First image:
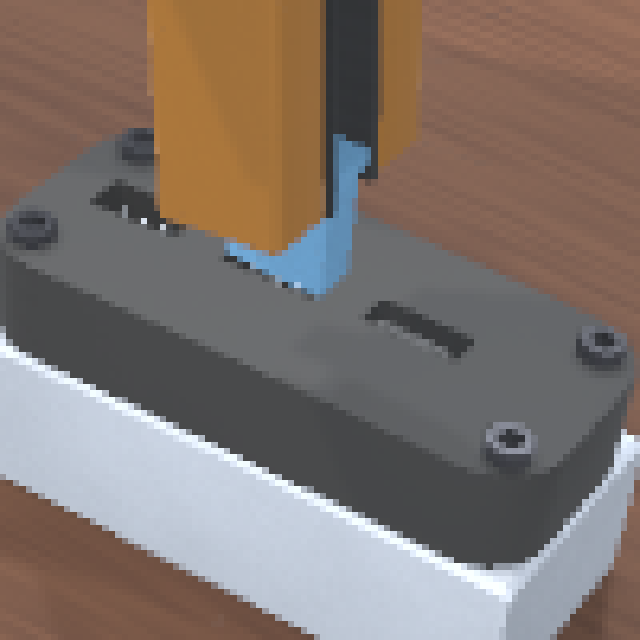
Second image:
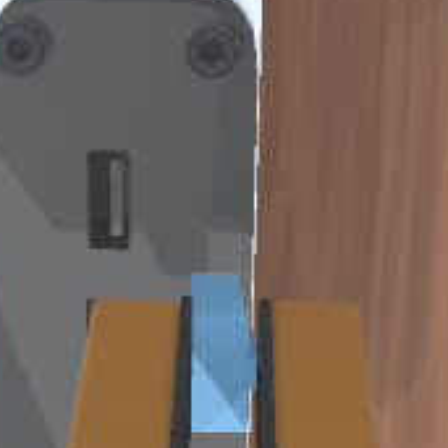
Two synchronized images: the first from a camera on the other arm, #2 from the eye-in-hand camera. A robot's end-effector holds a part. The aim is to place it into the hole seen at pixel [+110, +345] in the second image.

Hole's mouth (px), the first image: x=278, y=266
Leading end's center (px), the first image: x=287, y=264
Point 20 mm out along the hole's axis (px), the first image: x=291, y=126
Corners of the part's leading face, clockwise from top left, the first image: x=227, y=255, x=255, y=230, x=347, y=274, x=320, y=300
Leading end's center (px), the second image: x=213, y=319
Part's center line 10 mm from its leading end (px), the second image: x=216, y=349
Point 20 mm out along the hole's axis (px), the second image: x=97, y=411
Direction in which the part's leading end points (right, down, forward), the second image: [-0.04, -0.38, 0.92]
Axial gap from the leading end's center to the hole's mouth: 12 mm
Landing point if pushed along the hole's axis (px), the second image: x=214, y=284
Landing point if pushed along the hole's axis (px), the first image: x=279, y=349

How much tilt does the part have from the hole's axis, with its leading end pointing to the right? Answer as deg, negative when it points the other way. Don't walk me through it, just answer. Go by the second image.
-3

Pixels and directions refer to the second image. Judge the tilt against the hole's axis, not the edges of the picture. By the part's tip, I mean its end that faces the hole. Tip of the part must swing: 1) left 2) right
2

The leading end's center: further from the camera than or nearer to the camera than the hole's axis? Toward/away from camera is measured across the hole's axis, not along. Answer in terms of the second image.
Nearer

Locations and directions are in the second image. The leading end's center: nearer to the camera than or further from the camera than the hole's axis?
Nearer

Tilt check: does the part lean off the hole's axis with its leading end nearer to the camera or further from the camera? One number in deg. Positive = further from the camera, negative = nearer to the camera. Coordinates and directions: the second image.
2

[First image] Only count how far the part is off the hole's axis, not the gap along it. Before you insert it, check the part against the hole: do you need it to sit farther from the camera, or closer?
Farther

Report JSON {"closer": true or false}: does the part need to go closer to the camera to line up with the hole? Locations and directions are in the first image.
{"closer": false}

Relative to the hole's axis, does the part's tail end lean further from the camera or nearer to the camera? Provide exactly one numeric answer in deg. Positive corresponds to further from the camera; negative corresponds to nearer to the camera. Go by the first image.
-4
